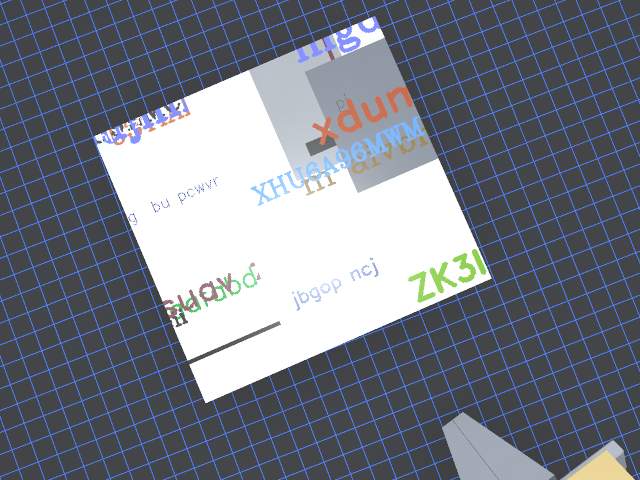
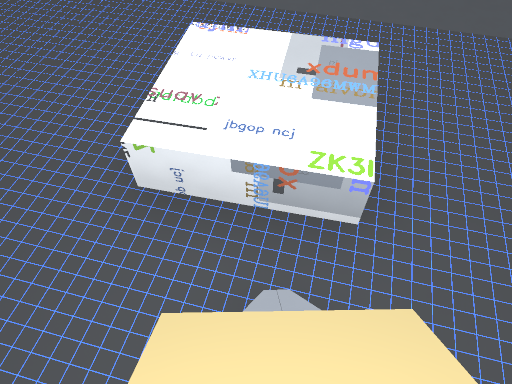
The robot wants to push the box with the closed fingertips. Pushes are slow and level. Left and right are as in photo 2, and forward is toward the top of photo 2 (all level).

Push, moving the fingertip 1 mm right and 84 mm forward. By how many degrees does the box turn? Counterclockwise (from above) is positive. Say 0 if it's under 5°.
0
